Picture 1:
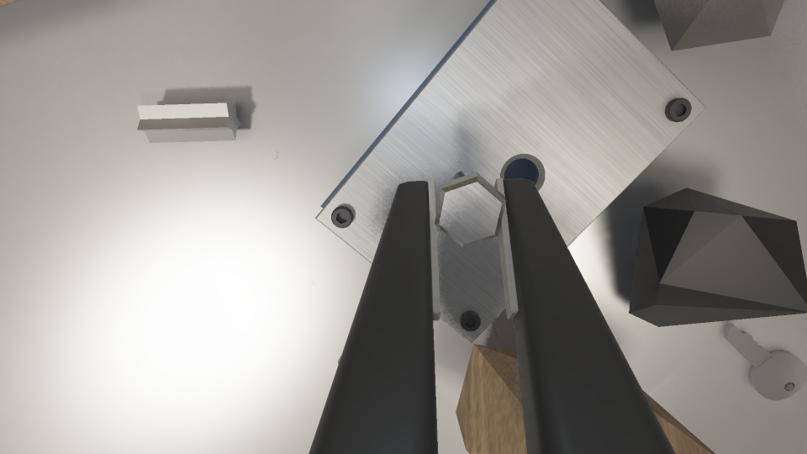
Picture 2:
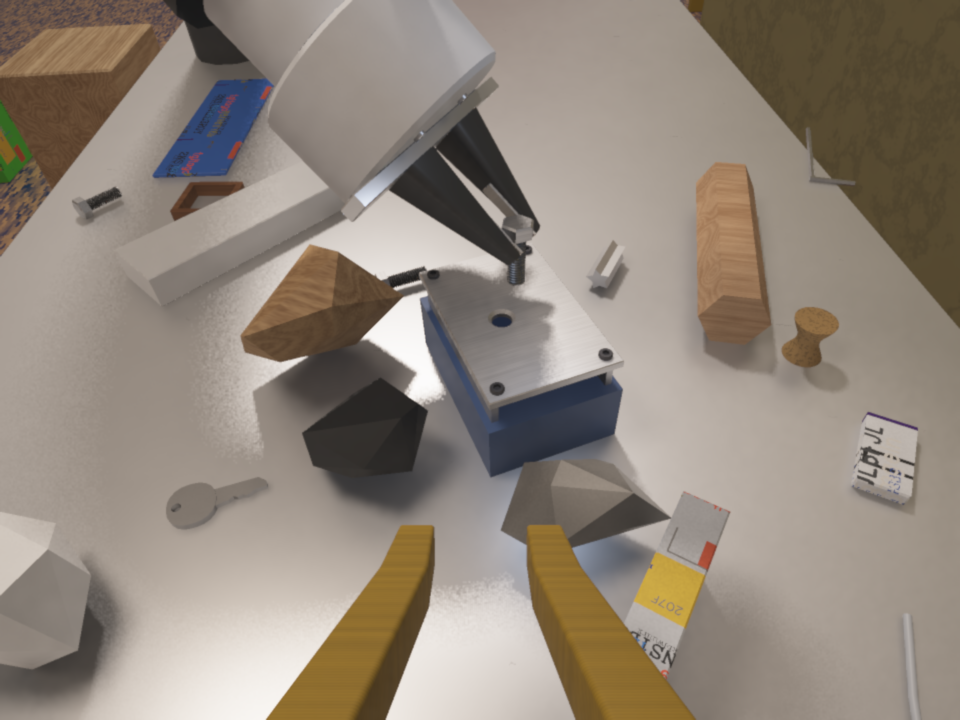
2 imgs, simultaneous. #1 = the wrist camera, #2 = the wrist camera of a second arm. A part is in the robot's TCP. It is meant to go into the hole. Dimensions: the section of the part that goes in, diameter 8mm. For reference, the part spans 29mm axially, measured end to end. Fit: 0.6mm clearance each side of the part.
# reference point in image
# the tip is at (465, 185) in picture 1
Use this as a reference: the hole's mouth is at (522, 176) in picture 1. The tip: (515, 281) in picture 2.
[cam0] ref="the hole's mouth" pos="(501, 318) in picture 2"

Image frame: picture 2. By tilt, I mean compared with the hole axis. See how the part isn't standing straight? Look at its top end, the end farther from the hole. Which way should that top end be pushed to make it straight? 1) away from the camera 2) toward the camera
2
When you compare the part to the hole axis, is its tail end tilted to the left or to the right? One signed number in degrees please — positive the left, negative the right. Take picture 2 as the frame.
-1
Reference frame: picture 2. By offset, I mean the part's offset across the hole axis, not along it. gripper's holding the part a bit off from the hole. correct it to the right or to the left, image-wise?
to the left
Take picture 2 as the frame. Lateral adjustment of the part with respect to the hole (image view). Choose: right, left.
Left
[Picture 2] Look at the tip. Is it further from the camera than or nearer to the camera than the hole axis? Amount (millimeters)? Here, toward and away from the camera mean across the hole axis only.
further, 15 mm
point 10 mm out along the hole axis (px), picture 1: (531, 182)
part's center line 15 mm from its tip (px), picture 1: (467, 198)
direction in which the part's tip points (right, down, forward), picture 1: [0.10, -0.27, 0.96]
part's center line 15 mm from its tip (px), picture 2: (516, 251)
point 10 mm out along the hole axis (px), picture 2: (501, 300)
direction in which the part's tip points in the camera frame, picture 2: [0.01, 0.75, 0.67]
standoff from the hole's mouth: 8 mm
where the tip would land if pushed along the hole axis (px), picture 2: (515, 295)
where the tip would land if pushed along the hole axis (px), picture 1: (462, 180)
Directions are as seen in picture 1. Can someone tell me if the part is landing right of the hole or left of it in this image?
It's landing left of it.
